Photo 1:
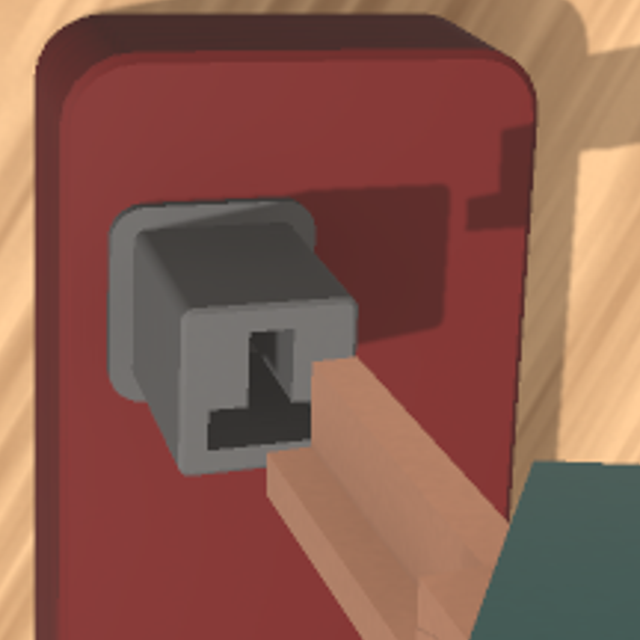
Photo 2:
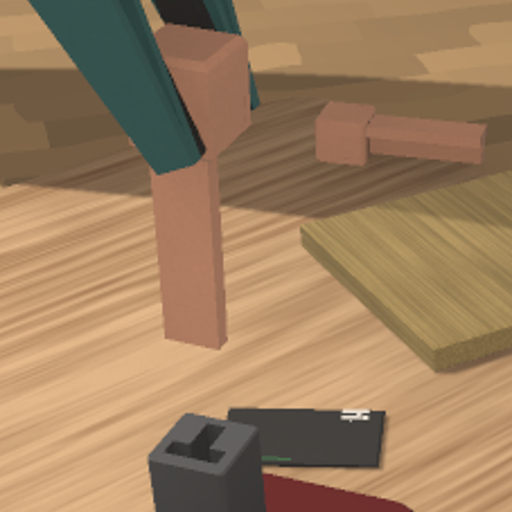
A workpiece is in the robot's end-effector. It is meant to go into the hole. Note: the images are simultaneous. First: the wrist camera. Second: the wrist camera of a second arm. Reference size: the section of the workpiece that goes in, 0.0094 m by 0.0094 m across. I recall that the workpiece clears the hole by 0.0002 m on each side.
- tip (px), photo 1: [333, 422]
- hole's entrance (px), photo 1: [270, 387]
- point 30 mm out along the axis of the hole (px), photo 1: [382, 561]
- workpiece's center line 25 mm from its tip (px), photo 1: [467, 589]
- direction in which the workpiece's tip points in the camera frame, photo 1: [-0.46, -0.25, 0.85]
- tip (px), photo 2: [204, 329]
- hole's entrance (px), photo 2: [203, 441]
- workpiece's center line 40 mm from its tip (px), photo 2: [188, 95]
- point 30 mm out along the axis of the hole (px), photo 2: [185, 283]
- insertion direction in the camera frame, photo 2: [0.00, 0.82, 0.58]
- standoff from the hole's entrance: 18.7 mm
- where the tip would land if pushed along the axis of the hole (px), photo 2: [215, 424]
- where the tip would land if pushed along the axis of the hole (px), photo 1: [268, 329]
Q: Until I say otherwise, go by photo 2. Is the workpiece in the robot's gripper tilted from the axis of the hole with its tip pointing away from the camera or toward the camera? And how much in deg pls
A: away, 1°
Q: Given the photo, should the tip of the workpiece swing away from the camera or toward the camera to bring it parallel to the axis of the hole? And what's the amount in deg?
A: toward, 1°
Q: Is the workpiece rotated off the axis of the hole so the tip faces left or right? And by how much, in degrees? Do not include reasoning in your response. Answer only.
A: left, 2°
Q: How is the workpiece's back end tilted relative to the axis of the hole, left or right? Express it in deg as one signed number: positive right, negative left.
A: +2
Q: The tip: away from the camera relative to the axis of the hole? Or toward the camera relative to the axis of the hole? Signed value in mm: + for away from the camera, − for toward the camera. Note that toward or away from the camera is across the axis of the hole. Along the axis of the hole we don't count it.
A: +4.5
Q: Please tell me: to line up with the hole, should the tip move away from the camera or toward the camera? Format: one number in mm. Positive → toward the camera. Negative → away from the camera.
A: +4.5
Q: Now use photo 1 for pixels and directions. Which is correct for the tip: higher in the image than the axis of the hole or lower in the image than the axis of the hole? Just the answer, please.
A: higher
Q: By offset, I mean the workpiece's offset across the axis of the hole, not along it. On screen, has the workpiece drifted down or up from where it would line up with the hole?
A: Up
